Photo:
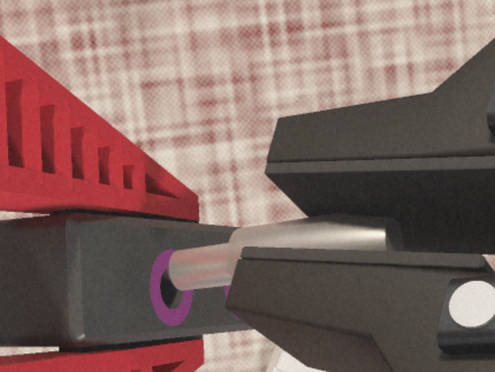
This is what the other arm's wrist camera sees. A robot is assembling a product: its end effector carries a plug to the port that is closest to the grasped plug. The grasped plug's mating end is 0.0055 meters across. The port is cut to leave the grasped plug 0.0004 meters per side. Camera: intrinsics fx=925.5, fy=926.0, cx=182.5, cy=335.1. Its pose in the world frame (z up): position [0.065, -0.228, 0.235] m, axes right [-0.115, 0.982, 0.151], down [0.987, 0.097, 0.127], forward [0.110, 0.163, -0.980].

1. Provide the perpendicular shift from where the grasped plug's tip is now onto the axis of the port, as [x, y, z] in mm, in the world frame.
[2.0, 3.7, -3.6]

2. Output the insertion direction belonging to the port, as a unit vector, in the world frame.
[0.16, -0.73, -0.66]

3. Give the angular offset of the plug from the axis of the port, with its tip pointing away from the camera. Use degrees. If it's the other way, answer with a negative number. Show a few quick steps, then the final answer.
If it were straight, the plug would be seen about 57° from end-on
It's seen about 56° from end-on
Its rear end leans 57 - 56 = 1° nearer to the camera, so its tip points further from the camera
Answer: 1

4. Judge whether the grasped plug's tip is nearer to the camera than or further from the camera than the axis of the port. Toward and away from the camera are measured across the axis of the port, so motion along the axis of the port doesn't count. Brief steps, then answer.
Tip at (175, 271), port at (172, 287)
Gap along the axis ≈ 4.1 mm
Pushed straight in, it lands at (151, 272)
Its miss has a component of 20.2 px nearer to the camera
Scale that way ≈ 3.97 px/mm
Offset = 20.2 / 3.97 = 5.1 mm
Answer: nearer

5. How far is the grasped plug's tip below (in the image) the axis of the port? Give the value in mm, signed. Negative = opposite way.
-2.3

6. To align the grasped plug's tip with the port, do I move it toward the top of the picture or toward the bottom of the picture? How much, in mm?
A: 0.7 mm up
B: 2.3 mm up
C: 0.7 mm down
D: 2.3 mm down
D

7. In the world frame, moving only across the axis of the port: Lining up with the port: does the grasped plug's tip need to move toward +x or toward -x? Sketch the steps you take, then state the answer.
Move toward the bottom of the picture ≈ 2.3 mm, along [0.99, 0.15, 0.07]
Move further from the camera ≈ 5.1 mm, along [-0.05, 0.66, -0.75]
x: 2.3 × 0.99 + 5.1 × -0.05 = 2.0 mm
Answer: +x

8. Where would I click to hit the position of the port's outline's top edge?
(170, 266)

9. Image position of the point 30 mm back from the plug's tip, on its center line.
(383, 243)

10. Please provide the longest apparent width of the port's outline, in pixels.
43 px

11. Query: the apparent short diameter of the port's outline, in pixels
24 px

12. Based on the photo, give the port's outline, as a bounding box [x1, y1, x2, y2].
[159, 266, 183, 309]

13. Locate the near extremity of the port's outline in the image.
(159, 288)

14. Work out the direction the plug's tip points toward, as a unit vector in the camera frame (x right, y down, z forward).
[-0.82, 0.07, 0.56]

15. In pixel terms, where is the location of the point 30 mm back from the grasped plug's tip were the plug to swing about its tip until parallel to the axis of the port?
(385, 259)

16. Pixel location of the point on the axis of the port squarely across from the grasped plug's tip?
(196, 286)
